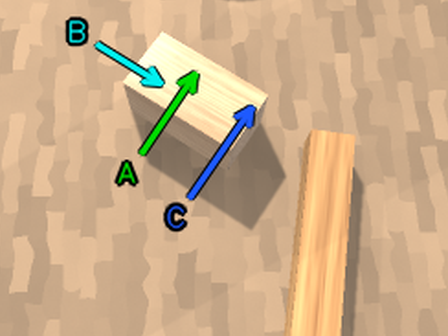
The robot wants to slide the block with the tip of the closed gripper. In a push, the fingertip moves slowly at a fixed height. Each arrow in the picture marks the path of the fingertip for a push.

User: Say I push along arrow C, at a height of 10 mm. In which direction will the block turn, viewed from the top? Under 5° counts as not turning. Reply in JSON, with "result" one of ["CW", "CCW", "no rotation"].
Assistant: {"result": "CCW"}
